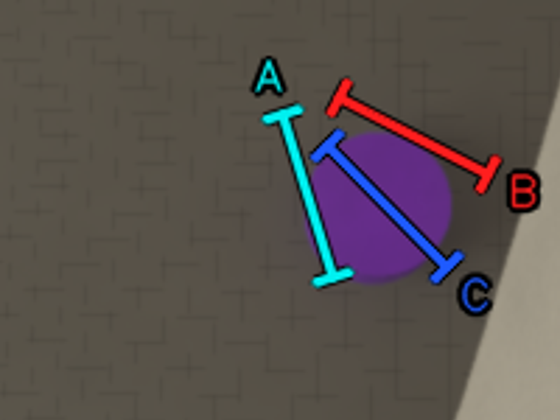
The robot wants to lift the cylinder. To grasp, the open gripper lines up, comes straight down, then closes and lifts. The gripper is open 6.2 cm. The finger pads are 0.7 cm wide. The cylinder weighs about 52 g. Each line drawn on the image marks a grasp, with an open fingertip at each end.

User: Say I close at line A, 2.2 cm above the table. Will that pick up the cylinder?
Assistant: No
